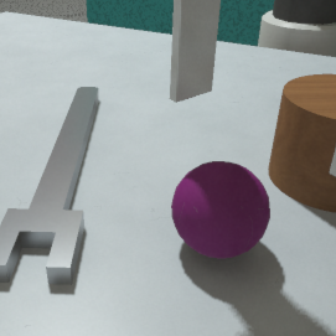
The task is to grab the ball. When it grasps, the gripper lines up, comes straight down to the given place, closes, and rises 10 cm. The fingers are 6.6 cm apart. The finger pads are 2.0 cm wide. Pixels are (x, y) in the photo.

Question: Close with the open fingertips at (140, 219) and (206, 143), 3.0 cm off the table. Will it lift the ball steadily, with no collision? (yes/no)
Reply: no
